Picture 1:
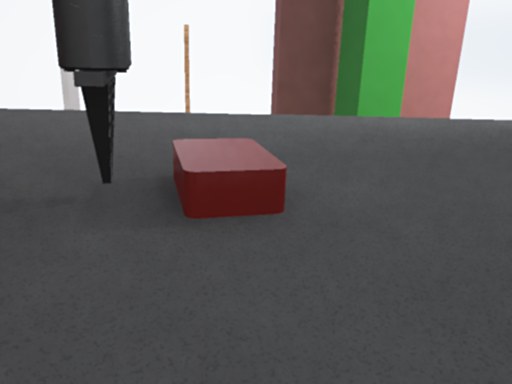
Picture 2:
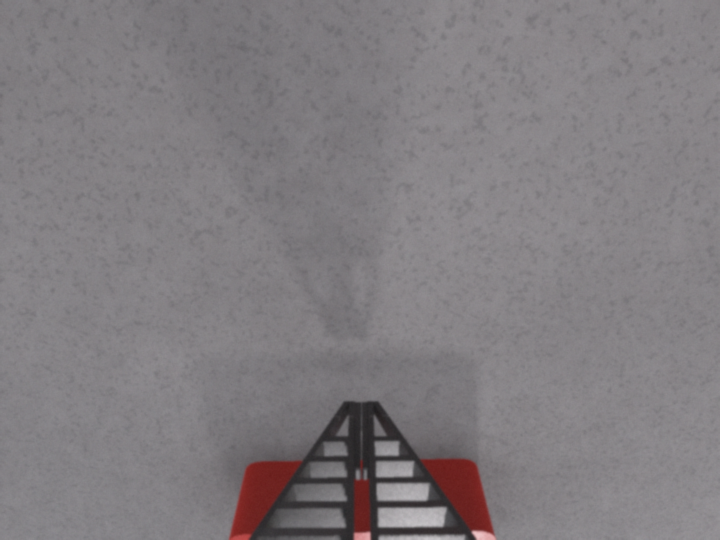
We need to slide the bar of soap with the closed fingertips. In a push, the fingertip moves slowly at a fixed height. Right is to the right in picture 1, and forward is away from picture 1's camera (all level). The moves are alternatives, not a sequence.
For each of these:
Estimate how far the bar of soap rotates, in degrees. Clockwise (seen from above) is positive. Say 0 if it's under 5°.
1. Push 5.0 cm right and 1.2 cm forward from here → 0
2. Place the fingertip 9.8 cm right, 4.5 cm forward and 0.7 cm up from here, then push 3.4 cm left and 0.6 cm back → -18
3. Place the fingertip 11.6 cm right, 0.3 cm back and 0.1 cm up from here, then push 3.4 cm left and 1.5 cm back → 16
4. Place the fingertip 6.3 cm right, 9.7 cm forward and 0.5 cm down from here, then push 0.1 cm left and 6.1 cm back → 0
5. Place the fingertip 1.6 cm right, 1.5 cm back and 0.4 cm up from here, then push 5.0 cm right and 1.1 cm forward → -23
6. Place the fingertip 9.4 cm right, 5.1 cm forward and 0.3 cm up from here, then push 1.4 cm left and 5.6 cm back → 15
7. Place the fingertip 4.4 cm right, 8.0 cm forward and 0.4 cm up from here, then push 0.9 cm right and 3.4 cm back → 0
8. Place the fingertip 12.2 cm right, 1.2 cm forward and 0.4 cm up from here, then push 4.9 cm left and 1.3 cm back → 15
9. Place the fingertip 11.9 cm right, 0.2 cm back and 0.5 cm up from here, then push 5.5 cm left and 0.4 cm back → 24
